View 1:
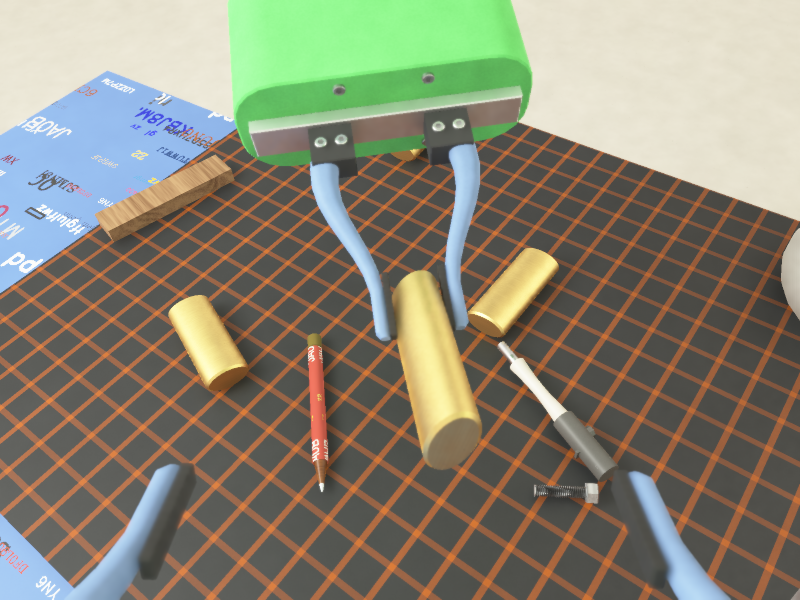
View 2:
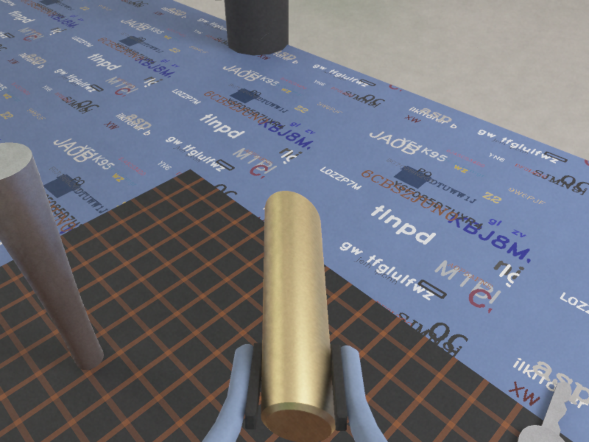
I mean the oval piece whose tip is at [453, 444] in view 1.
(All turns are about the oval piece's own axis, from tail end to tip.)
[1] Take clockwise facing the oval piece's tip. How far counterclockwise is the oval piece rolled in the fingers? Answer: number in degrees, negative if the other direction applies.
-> -20
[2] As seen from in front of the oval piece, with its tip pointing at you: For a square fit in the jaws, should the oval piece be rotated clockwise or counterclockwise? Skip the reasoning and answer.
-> counterclockwise
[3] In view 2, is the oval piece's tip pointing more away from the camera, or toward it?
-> away
